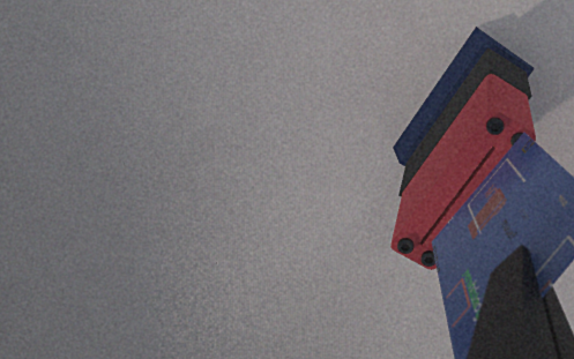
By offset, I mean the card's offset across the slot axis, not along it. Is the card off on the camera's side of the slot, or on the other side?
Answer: the camera's side
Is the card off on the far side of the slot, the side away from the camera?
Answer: No
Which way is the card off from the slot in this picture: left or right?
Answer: right
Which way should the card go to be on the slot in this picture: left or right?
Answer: left
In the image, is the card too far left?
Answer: No
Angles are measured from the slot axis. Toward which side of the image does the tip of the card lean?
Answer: Left
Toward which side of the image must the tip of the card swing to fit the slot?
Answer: Right
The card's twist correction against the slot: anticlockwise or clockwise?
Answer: The twist correction is anticlockwise.
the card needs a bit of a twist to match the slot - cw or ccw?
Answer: ccw
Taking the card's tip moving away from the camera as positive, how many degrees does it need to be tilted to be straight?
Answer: -14°
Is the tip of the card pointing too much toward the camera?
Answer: No
